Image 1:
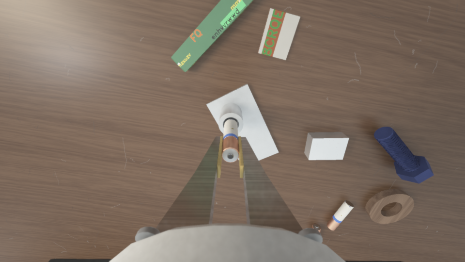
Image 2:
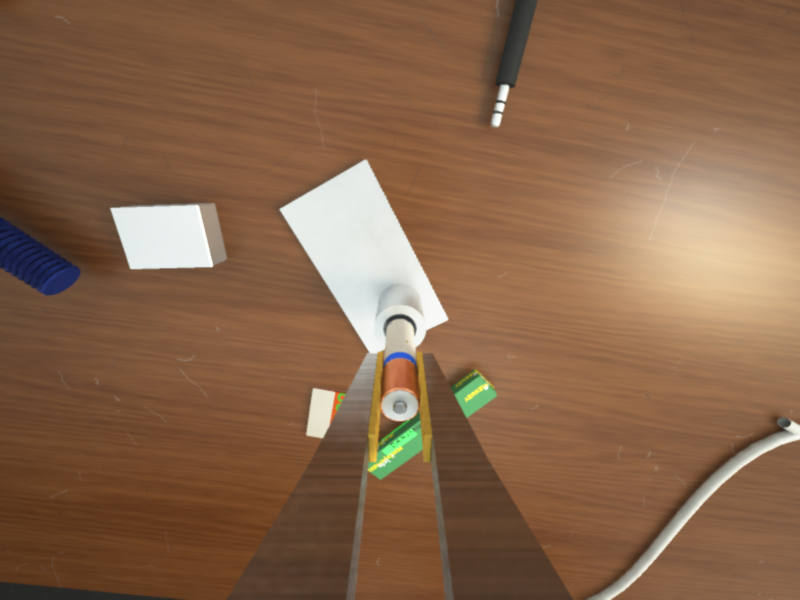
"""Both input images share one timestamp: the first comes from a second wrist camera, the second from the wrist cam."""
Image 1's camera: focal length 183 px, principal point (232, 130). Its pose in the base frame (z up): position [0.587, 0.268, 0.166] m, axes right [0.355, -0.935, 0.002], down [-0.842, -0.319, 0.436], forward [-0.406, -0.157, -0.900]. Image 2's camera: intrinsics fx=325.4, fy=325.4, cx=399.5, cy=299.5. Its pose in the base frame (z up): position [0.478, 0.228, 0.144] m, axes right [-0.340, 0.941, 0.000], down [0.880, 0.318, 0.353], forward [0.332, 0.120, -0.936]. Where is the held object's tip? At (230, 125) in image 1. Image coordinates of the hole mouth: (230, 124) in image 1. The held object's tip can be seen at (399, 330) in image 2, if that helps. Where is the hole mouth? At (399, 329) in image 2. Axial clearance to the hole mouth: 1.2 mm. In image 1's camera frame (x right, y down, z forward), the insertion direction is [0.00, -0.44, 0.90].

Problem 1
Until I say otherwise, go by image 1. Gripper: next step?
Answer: It's lined up and straight, so guide it straight in.
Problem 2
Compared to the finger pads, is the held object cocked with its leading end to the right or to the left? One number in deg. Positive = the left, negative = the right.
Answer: 0
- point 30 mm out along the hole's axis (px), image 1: (230, 142)
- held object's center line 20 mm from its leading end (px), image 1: (230, 136)
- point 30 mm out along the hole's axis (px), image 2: (399, 372)
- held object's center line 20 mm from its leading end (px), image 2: (399, 357)
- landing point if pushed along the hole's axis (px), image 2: (399, 329)
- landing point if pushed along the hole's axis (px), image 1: (230, 124)
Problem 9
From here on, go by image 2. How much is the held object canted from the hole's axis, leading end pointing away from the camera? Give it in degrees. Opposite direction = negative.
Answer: 0
